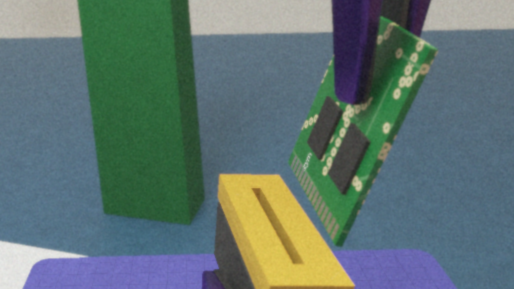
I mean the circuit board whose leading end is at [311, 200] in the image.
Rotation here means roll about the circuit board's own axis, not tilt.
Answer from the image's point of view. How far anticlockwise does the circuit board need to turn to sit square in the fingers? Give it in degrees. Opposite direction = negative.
30
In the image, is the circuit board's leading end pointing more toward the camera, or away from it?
Away
